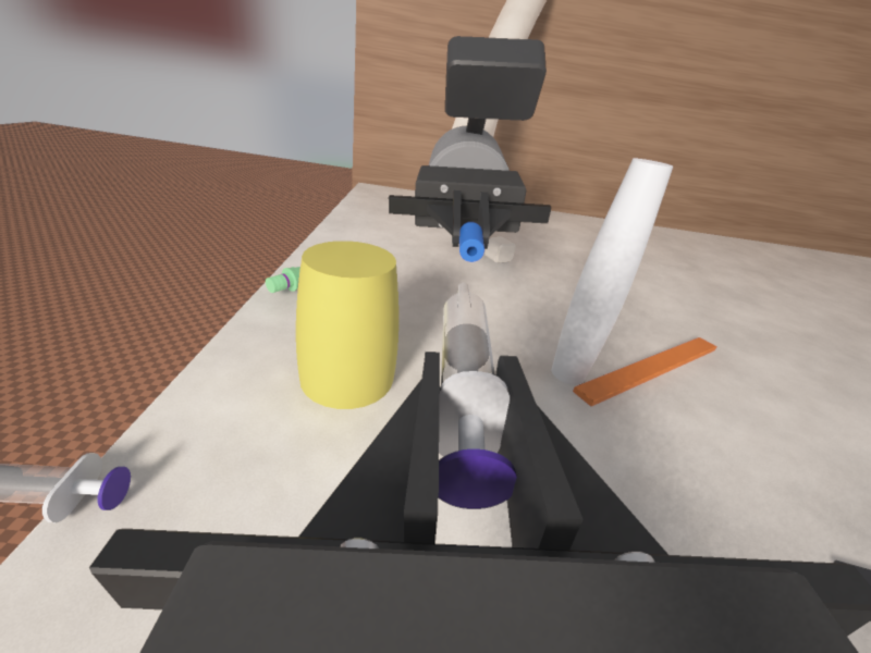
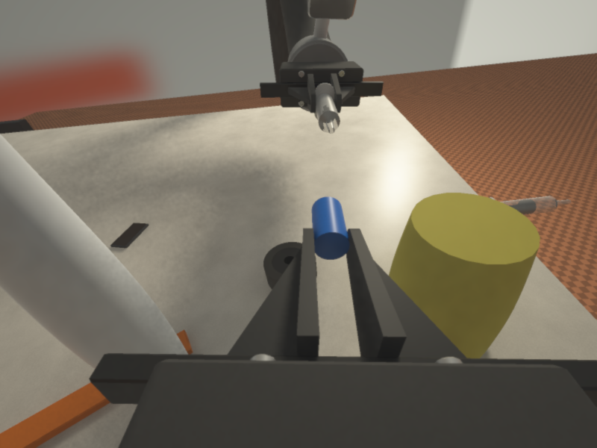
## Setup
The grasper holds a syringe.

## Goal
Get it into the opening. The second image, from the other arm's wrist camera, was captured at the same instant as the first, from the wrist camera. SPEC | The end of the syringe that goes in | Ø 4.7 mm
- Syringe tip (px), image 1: [463, 287]
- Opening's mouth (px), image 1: [472, 251]
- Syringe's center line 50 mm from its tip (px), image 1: [468, 380]
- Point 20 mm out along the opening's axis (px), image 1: [473, 269]
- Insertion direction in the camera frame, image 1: [0.05, -0.57, 0.82]
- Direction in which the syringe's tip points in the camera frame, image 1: [0.04, -0.54, 0.84]
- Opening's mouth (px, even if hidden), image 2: [326, 209]
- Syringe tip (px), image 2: [331, 130]
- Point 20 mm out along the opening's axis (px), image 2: [323, 186]
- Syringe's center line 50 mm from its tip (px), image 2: [325, 107]
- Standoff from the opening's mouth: 63 mm
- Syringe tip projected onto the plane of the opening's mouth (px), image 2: [344, 178]
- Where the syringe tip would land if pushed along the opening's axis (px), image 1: [462, 223]
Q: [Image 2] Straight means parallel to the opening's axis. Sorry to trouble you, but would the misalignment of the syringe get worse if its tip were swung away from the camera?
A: Yes
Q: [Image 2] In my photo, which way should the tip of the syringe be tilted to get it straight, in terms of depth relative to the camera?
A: Toward the camera
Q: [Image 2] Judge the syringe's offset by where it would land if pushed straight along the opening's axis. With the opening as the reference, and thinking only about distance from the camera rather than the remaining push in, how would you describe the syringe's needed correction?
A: Further from the camera
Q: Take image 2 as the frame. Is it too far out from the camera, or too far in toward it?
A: Too far in toward the camera, 12 mm.
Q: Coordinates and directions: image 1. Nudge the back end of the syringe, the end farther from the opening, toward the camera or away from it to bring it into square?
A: Away from it
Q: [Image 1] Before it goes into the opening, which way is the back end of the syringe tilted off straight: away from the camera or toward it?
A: The back end is tilted 2° toward the camera.
